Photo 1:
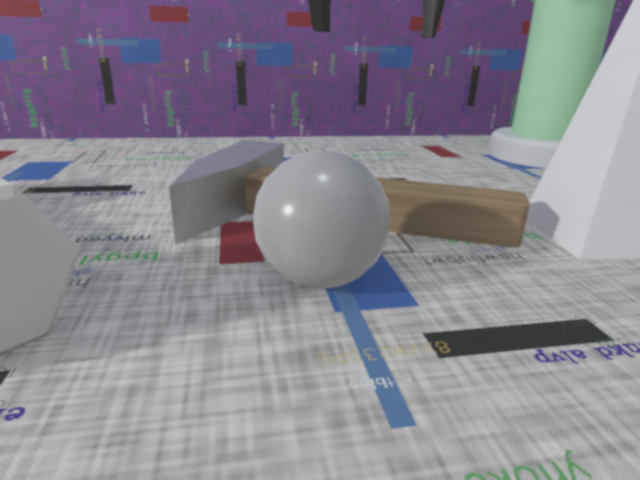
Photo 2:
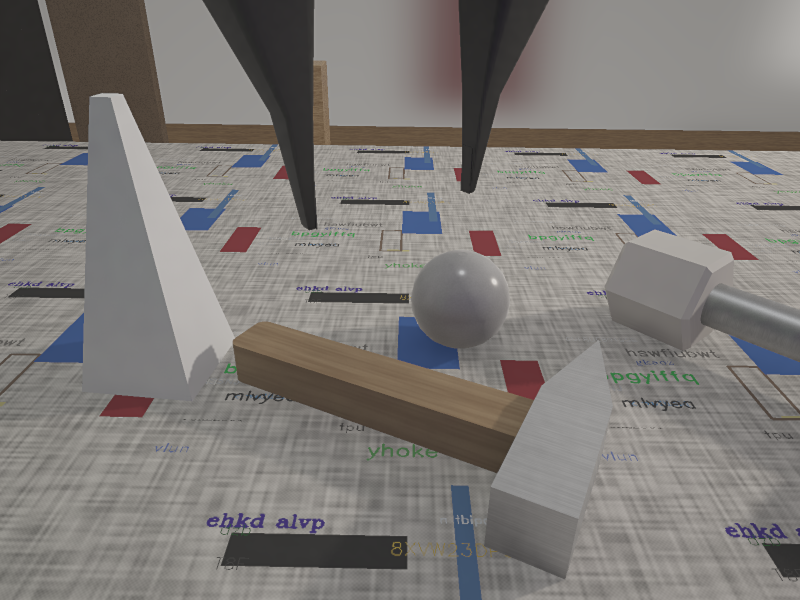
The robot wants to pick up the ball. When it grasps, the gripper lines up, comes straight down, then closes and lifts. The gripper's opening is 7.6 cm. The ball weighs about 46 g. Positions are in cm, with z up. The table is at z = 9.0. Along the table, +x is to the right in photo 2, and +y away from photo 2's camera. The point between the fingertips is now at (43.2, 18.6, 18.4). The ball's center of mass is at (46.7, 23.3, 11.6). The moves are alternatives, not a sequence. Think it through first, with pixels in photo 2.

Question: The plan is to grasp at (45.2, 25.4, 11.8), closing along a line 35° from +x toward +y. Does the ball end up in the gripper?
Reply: Open fingertips: (374, 296) and (480, 263)
Their height above the table: 2.8 cm
Way in: clear.
The fingers overlap it by 1.1 cm from their tips.
They meet a corner or a slope.
That's too steep for friction to hold.
Answer: No

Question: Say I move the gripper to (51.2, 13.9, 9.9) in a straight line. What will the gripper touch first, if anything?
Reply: Path of the gripper's tip: (395, 208) to (589, 443)
Height above the table: 9.4 cm to 0.9 cm
After 9.7 cm, a finger hits the hammer at (602, 359).
Answer: The hammer

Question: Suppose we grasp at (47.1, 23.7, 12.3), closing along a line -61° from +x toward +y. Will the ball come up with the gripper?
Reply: Open fingertips: (430, 260) and (511, 316)
Their height above the table: 3.3 cm
Way in: clear.
The fingers overlap it by 2.0 cm from their tips.
Width at the pads: 5.0 cm
Once gripped, the pads press on it about 10° from head-on.
Weight: about 46 g
Center of mass: (460, 299), 0.5 cm horizontally from the middle of where it's gripped
The pads can hold that.
Answer: Yes.
